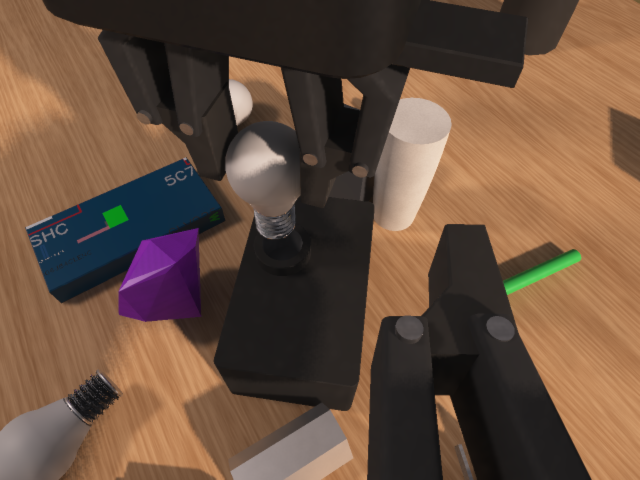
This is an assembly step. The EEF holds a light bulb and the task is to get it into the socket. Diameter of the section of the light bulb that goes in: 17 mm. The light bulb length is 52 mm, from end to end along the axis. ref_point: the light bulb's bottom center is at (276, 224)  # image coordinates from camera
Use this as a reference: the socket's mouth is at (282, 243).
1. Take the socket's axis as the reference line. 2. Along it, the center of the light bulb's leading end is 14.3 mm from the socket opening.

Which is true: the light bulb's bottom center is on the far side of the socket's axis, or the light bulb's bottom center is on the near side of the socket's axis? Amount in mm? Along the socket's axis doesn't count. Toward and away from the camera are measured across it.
far side, 0.7 mm
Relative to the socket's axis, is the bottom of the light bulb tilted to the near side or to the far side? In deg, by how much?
0.0°
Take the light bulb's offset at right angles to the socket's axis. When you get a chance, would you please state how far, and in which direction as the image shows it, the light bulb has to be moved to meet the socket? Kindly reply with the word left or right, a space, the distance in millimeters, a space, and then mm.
right 1.8 mm
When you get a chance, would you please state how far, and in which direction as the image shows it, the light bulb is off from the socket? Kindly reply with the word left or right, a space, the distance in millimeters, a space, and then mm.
left 1.8 mm
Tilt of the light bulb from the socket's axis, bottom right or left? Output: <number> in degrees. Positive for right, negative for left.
0.0
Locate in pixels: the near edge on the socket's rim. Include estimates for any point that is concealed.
(284, 260)
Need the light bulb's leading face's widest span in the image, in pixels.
36 px
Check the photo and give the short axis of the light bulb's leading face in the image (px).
29 px
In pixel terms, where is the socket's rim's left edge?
(262, 245)
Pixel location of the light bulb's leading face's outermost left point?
(258, 226)
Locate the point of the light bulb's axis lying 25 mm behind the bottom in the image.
(271, 185)
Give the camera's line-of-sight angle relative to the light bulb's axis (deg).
35.9°
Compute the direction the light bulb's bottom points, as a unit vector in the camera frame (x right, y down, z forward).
[-0.01, 0.56, 0.83]
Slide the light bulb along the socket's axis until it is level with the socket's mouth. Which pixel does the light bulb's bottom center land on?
(278, 242)
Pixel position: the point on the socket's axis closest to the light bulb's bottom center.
(280, 225)
